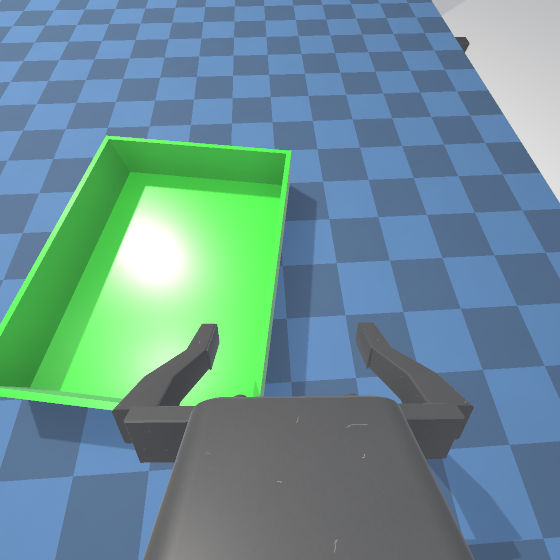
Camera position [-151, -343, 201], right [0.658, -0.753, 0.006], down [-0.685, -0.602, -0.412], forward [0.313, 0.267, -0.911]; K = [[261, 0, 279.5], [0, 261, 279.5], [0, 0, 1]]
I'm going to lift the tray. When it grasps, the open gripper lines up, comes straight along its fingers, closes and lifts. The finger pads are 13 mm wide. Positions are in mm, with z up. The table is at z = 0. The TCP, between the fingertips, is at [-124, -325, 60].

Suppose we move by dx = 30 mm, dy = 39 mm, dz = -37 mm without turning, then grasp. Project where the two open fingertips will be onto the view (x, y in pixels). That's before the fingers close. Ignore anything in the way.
[221, 279] and [322, 279]

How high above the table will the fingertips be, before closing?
23 mm

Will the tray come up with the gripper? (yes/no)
yes
